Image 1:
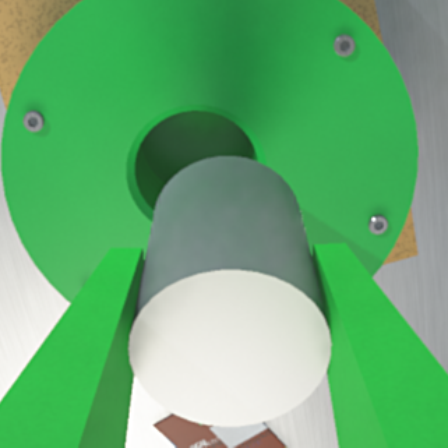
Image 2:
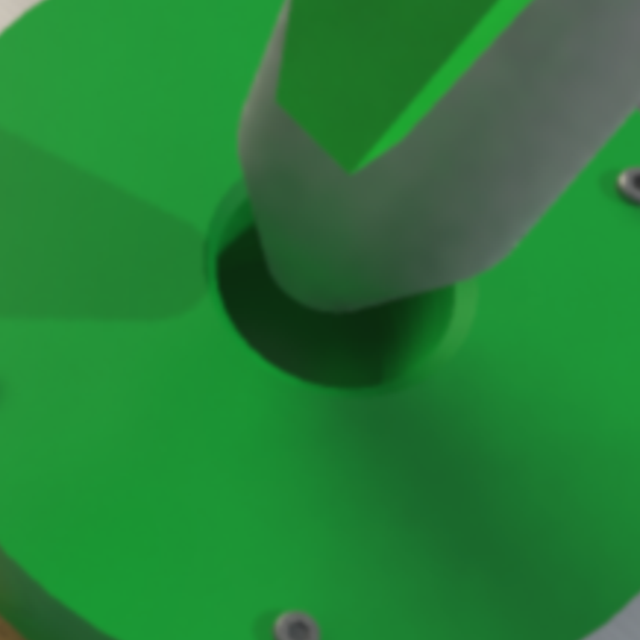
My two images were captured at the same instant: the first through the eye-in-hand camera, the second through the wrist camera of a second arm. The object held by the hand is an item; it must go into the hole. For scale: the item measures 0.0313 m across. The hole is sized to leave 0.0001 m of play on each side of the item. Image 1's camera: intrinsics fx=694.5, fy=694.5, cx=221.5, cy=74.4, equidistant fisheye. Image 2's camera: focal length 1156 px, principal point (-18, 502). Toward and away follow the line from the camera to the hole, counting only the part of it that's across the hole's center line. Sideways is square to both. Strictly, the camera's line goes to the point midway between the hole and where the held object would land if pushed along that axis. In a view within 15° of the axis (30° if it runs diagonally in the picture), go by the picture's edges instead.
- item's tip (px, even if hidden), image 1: (226, 188)
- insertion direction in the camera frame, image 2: [-0.05, 0.29, 0.96]
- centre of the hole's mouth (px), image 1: (196, 173)
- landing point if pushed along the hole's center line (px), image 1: (224, 172)
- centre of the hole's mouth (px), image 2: (341, 268)

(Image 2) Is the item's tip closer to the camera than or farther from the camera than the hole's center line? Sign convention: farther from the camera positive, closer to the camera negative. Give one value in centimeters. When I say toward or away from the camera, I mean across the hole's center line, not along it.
-0.67

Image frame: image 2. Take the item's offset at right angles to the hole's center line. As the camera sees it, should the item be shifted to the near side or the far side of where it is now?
the far side
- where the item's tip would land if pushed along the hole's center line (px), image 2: (300, 297)
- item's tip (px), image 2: (328, 255)

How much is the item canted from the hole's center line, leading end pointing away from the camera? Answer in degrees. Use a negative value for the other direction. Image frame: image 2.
-3
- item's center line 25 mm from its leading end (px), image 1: (227, 238)
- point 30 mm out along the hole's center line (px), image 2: (441, 128)
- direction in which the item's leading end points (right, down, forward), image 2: [-0.05, 0.35, 0.94]

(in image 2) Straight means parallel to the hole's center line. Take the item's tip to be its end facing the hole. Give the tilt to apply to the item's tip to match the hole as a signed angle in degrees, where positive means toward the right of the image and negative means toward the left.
-2°

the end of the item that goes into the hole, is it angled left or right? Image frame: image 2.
right

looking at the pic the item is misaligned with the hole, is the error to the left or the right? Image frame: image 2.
to the left

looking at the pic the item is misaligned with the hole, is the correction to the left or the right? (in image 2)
to the right
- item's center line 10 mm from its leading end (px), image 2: (358, 205)
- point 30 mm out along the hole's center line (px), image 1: (197, 222)
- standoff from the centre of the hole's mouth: 1.08 cm

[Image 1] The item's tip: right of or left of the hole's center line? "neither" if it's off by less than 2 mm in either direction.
right

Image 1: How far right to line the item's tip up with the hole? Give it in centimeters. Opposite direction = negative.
-0.70
